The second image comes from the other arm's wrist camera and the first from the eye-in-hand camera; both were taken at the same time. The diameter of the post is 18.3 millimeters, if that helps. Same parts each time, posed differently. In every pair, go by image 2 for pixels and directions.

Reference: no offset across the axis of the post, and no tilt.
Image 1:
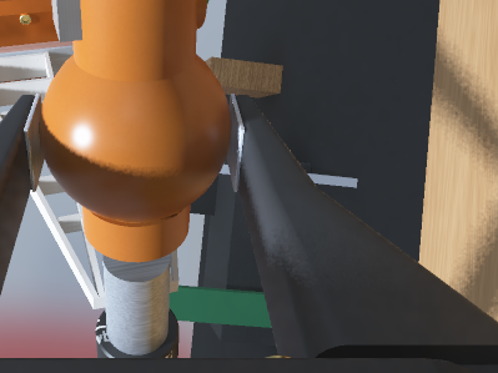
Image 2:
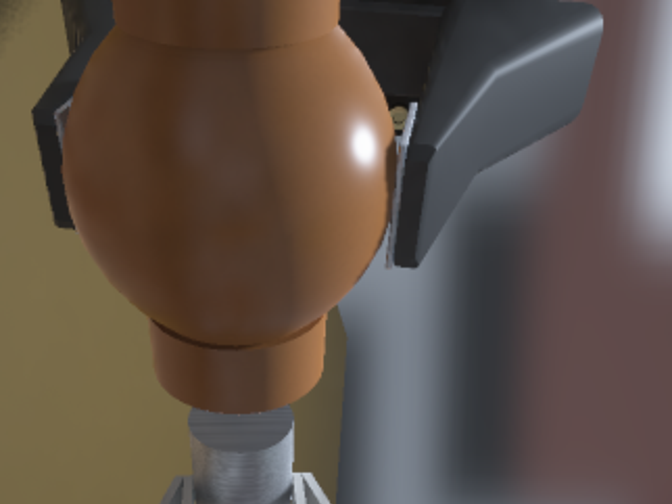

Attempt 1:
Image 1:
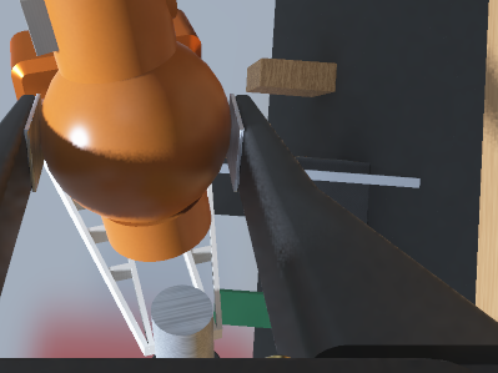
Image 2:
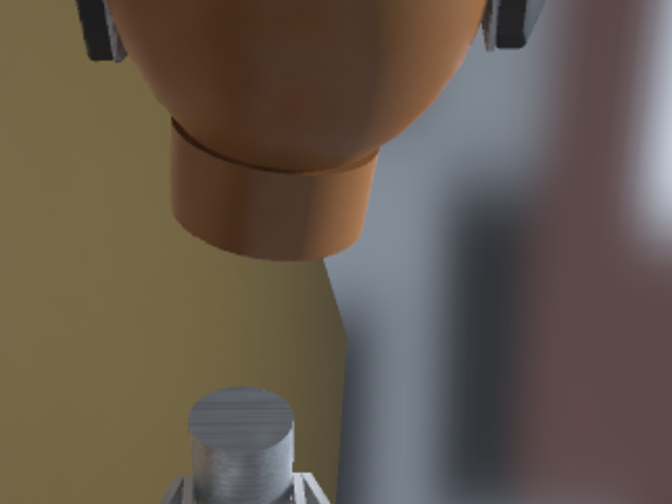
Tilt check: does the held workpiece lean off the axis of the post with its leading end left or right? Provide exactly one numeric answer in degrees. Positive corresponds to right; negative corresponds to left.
-7
